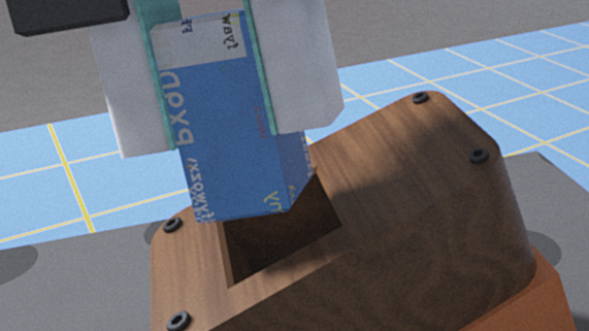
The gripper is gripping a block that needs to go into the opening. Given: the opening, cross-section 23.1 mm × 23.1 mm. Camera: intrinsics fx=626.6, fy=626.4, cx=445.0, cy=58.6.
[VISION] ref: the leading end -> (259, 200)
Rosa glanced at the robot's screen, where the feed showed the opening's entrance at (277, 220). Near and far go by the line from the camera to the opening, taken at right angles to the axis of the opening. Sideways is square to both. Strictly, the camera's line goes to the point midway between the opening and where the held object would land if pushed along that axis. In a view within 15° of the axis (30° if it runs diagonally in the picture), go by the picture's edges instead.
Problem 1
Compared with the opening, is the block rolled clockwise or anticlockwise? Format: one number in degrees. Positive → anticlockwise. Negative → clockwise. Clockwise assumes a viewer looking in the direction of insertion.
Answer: -22.7
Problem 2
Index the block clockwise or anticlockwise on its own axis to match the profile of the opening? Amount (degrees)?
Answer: 22.7° anticlockwise
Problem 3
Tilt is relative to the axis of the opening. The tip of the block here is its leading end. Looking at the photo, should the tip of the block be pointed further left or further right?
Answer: It should be pointed further right.
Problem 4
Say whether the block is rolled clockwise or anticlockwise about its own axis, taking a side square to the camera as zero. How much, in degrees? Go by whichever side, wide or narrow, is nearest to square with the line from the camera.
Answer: 22.4° clockwise
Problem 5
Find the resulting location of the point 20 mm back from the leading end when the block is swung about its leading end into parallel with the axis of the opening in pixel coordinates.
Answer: (214, 121)
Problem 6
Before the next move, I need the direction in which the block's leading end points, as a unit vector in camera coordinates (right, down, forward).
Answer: [0.17, 0.97, 0.16]
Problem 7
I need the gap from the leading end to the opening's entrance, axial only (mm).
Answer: 9
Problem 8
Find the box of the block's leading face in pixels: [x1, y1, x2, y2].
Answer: [204, 180, 308, 223]
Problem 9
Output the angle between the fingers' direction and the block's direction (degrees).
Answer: 0.0
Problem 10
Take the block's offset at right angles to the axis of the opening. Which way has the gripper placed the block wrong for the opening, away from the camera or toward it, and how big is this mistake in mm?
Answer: Toward the camera, 3 mm.
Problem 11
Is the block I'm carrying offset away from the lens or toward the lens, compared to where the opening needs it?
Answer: It's offset toward the lens.
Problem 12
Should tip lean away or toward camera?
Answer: away
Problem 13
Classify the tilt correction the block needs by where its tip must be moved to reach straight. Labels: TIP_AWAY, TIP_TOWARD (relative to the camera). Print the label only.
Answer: TIP_AWAY
